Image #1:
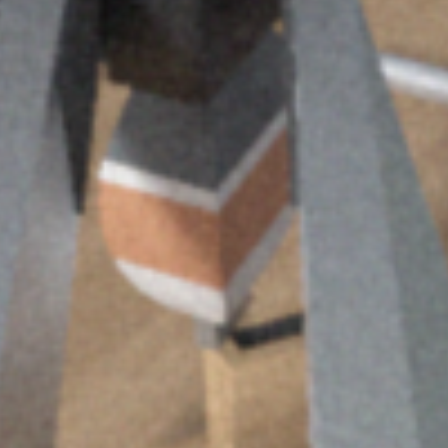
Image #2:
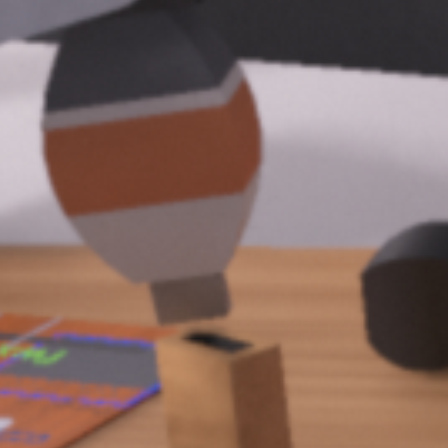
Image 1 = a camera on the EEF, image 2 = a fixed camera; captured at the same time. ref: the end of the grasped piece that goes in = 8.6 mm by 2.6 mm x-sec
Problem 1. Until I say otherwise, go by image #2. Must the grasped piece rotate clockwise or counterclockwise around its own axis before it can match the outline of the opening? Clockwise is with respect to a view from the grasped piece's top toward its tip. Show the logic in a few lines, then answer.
Across its tip, its midline runs from [161, 322] to [229, 313]
Matched to the opening, that would run from [174, 314] to [218, 322]
So it's rolled about 39° counterclockwise
Answer: Clockwise

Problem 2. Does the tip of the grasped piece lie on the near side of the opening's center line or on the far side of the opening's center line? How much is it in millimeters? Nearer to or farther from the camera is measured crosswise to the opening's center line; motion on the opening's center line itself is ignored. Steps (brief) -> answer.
Image #2: tip at [195, 318], opening at [217, 341]
Image #1: tip at [224, 325], opening at [274, 330]
Let g be the gap along the axis, d the offset away from image #2's camera, and s the offset to the right in image #2
s ≈ -2.1 mm
In image #2 it looks 3.0 mm out along the axis: 0.95 g + 0.31 d = 3.0
In image #1 it looks -5.3 mm across the axis (right is positive): -0.97 d + 0.23 s = -5.3
Solving: g = 1.5 mm, d = 5.0 mm
Answer: Far side, 5.0 mm

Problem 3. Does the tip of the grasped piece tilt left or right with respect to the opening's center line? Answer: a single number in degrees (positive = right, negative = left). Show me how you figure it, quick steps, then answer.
Tip at [195, 318]
30 mm back along its center line: [136, 68]
If it were straight, that would be at [163, 64]
The difference has a component of 27.5 px left
At about 9.02 px/mm, that's 27.5 / 9.02 = 3.0 mm
Its top leans asin(3.0 / 30) = 6° that way, so its tip points right
Answer: 6

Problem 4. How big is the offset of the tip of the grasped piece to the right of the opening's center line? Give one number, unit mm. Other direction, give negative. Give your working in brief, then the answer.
Tip at [195, 318], opening at [217, 341]
Gap along the axis ≈ 1.6 mm
Pushed straight in, it lands at [197, 330]
Its miss has a component of 18.4 px left
Scale that way ≈ 8.75 px/mm
Offset = 18.4 / 8.75 = 2.1 mm
Answer: -2.1
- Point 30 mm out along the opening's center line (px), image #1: [270, 90]
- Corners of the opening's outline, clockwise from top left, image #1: [225, 332], [306, 308], [321, 327], [239, 352]
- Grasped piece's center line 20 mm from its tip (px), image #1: [214, 180]
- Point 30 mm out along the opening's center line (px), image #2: [185, 86]
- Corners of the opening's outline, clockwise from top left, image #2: [177, 339], [203, 330], [257, 344], [232, 353]
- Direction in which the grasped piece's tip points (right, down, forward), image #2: [0.15, 0.91, 0.39]
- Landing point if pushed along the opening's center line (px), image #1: [225, 336]
